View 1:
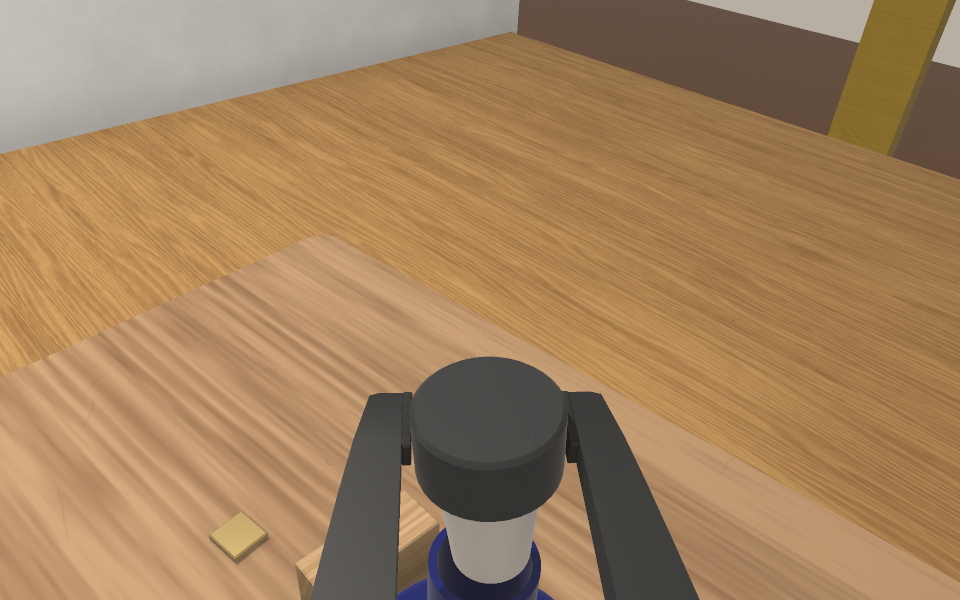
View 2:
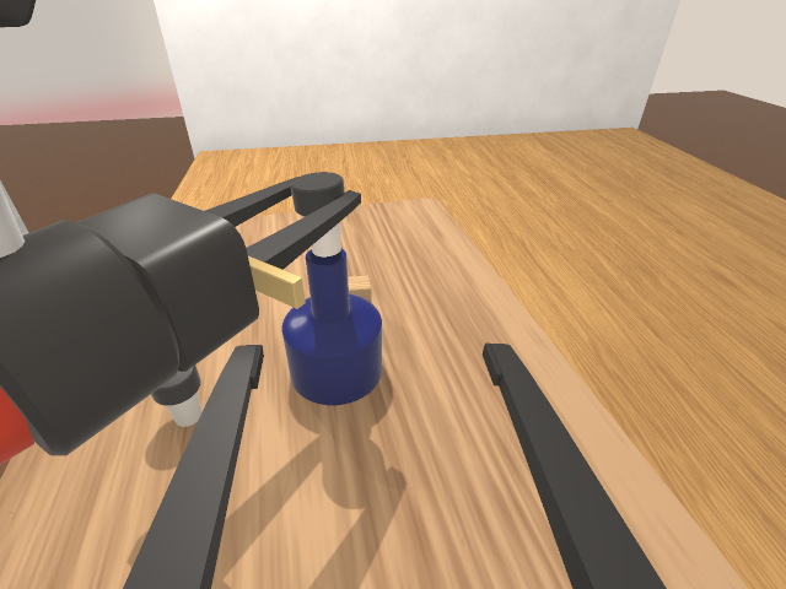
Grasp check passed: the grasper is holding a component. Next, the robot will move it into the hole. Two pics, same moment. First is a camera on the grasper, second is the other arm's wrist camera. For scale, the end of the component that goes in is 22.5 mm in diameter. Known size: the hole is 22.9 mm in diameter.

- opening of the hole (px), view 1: [484, 561]
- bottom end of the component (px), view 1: [490, 548]
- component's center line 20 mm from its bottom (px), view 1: [489, 492]
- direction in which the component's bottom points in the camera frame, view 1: [0.02, 0.81, 0.59]
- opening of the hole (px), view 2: [325, 255]
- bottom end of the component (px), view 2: [326, 249]
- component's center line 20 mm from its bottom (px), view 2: [322, 221]
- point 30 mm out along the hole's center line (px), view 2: [322, 214]
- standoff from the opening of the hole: 5 mm
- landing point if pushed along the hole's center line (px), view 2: [327, 256]
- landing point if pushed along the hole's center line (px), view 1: [489, 560]
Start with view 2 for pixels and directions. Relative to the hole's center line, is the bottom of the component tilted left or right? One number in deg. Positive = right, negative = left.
3
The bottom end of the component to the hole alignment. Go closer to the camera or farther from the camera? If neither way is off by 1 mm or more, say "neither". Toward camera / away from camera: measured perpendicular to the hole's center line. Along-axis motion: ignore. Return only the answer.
neither
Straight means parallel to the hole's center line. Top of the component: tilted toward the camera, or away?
Away
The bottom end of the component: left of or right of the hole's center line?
right
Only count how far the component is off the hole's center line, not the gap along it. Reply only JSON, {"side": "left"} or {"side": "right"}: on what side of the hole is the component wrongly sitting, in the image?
{"side": "right"}
